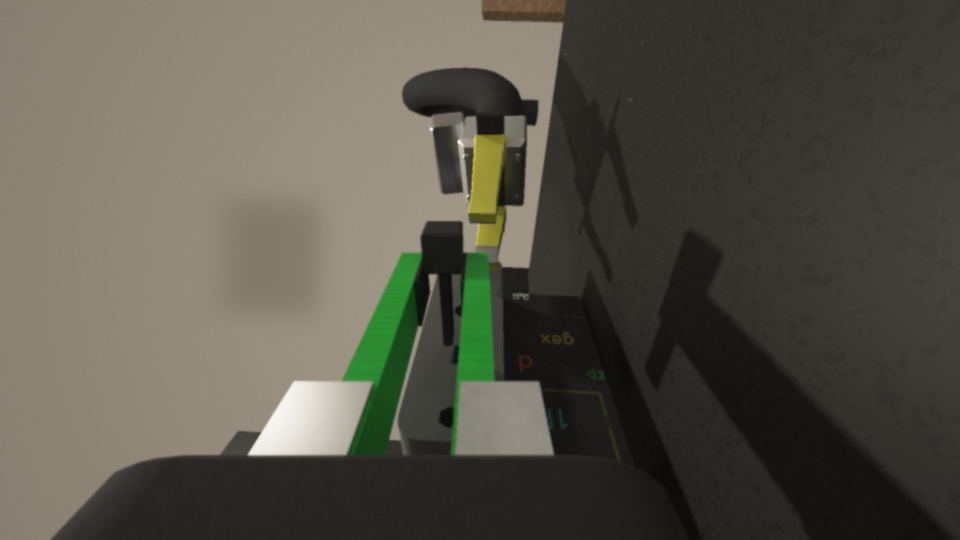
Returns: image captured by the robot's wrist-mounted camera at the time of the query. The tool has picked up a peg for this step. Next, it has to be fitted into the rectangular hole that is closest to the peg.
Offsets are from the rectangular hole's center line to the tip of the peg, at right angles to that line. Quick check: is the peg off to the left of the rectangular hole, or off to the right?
It's off to the left.
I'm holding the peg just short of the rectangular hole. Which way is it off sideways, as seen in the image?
Left.
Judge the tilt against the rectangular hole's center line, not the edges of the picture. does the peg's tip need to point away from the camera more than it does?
yes
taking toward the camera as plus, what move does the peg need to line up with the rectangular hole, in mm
+2 mm
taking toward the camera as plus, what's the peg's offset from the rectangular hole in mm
-2 mm
